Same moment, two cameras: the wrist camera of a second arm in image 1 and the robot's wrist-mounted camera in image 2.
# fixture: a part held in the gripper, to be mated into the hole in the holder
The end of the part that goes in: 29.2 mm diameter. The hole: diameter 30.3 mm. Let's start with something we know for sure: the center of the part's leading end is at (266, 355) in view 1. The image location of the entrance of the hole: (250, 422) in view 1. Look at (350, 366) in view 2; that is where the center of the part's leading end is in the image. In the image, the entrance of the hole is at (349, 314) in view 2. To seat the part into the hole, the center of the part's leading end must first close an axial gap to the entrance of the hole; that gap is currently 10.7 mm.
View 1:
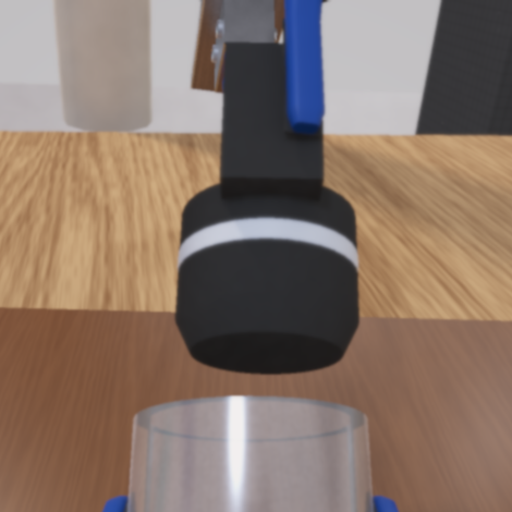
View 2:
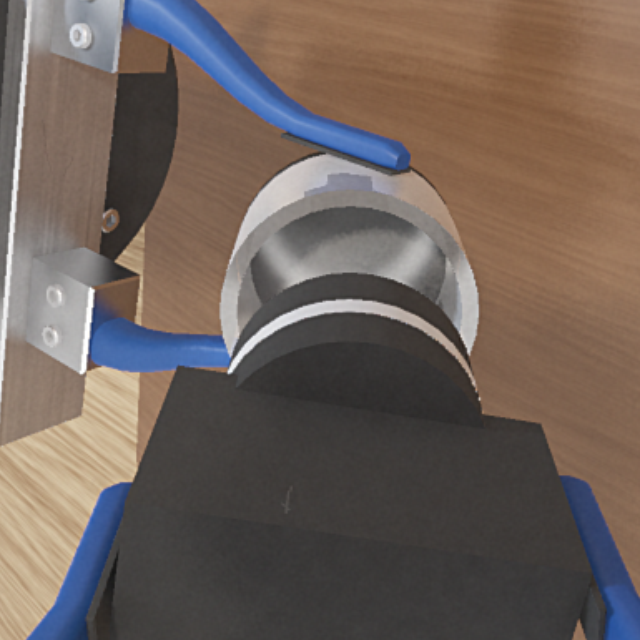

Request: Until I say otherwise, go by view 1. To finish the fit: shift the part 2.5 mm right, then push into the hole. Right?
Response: Not yet. That move goes the wrong way. Move the part 2.5 mm left. Then push it straight in.
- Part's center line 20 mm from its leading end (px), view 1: (268, 240)
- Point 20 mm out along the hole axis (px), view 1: (250, 299)
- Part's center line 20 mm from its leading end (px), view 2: (348, 454)
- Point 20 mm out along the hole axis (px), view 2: (351, 382)
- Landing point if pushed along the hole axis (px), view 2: (349, 331)
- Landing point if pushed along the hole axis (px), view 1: (266, 423)
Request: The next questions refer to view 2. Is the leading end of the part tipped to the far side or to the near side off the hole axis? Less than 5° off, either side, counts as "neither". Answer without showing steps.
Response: neither
